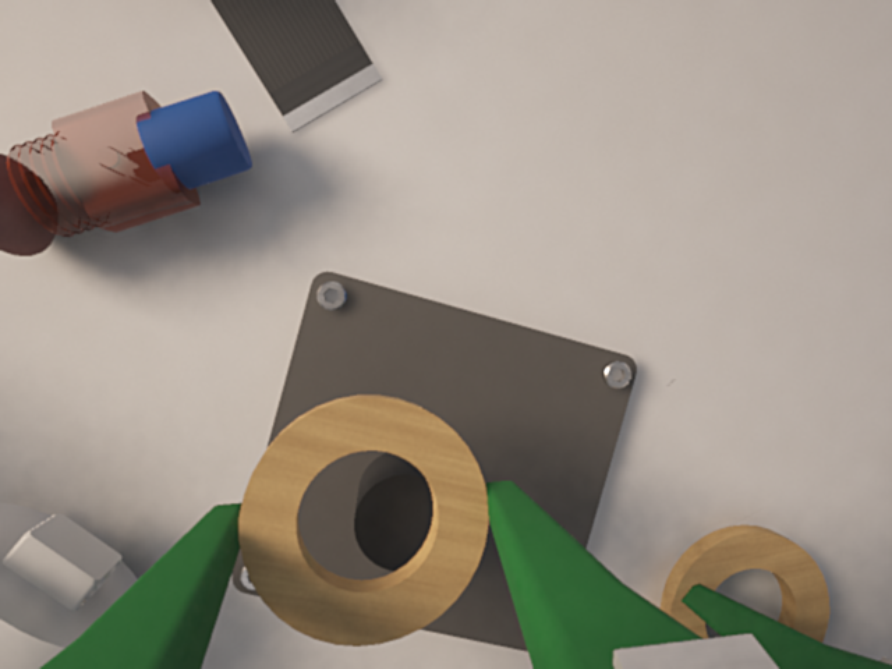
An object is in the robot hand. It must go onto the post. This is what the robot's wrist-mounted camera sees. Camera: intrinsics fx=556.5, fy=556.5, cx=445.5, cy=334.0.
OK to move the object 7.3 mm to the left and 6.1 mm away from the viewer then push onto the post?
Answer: No. That move goes the wrong way. Swing the object's tail end 4° to the left and 4° away from the viewer, pivoting on its leading end. Shift the object 7.3 mm to the right and 6.1 mm away from the viewer. Then push it straight on.
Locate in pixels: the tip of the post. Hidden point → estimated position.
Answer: (404, 523)
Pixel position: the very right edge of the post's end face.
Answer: (453, 521)
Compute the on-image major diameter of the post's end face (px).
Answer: 101 px
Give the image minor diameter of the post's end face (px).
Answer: 95 px
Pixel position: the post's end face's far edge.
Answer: (404, 571)
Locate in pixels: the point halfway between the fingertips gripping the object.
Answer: (368, 501)
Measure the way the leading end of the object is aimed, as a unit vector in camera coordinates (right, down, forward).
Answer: [-0.19, 0.02, 0.98]
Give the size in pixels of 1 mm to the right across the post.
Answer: 4.8
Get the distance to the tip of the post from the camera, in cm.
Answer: 12.4 cm
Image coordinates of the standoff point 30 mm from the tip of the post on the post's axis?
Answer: (410, 599)
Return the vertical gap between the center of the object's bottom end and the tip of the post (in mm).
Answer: 8.9 mm
